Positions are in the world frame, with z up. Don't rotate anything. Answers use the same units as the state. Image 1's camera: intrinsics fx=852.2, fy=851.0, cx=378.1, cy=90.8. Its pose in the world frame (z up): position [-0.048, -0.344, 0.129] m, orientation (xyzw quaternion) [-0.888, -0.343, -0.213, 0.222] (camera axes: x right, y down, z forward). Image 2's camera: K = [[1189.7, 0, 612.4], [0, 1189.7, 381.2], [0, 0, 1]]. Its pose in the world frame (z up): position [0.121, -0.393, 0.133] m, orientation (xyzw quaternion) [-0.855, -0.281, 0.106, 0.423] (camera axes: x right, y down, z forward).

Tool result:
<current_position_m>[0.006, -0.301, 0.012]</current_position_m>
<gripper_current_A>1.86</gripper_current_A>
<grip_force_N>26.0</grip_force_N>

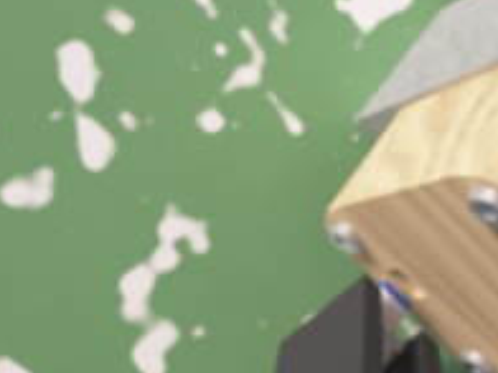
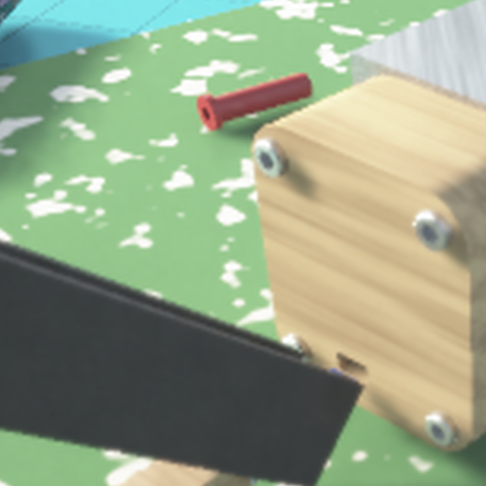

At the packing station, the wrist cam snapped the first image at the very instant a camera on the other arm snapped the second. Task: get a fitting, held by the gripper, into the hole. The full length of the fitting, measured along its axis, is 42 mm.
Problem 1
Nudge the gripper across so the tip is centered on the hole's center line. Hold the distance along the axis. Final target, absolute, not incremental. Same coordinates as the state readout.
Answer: [0.006, -0.301, 0.014]
